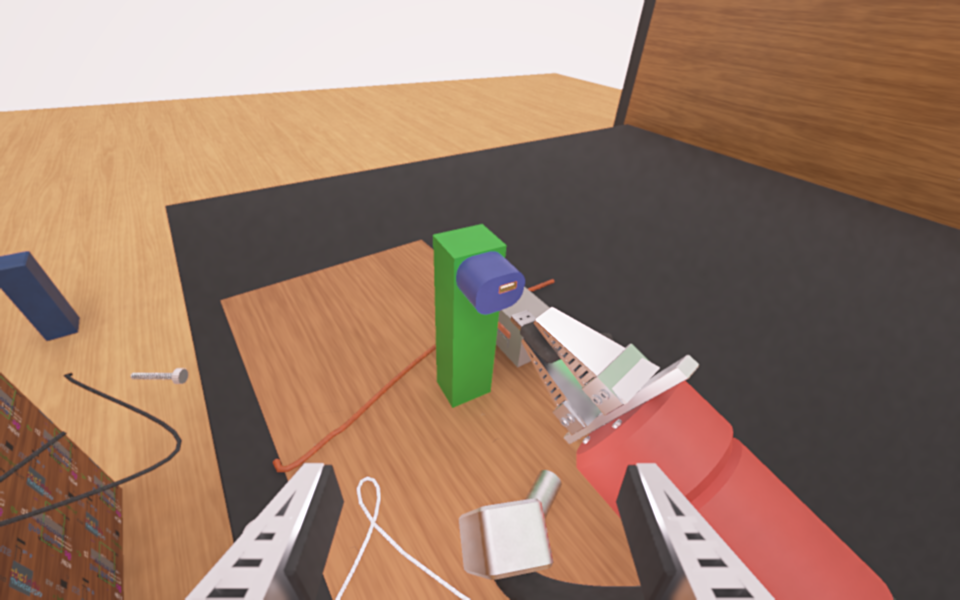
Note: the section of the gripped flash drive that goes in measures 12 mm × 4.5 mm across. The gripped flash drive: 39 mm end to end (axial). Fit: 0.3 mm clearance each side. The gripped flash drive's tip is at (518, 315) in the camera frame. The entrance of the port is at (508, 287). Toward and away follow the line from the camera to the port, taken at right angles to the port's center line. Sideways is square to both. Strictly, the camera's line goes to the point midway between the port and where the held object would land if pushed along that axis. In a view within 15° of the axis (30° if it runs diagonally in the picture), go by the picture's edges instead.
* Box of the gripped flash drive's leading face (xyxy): [510, 309, 527, 320]
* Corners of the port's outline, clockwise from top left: (500, 286), (516, 281), (515, 288), (499, 292)
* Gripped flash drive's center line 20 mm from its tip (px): (538, 335)
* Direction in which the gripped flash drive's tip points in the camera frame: [-0.49, -0.54, 0.69]
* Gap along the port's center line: 27.1 mm
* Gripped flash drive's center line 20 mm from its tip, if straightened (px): (538, 335)
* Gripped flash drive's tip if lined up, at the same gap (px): (531, 311)
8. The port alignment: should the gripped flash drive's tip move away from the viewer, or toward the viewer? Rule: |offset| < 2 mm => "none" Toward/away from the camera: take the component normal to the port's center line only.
Away
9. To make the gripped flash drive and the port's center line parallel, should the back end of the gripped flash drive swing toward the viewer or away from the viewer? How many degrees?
1.4 deg away
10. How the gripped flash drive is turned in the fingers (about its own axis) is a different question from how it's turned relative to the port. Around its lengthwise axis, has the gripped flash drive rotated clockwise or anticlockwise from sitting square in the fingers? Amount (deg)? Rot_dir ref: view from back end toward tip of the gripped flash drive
1.7 deg clockwise
